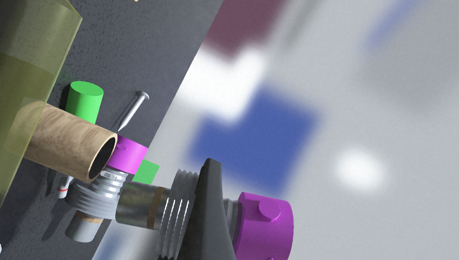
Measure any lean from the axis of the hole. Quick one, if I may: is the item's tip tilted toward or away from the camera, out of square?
Away

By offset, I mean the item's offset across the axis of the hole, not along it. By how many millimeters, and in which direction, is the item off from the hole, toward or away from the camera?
11.5 mm away from the camera

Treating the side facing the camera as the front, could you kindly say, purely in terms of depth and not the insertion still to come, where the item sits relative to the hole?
Behind it

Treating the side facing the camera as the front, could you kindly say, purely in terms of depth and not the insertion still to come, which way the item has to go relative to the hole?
Toward the front

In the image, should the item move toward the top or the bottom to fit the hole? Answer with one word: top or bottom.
top

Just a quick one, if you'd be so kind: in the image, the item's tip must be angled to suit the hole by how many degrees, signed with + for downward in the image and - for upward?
-10.2°

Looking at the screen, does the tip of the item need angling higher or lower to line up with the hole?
Higher
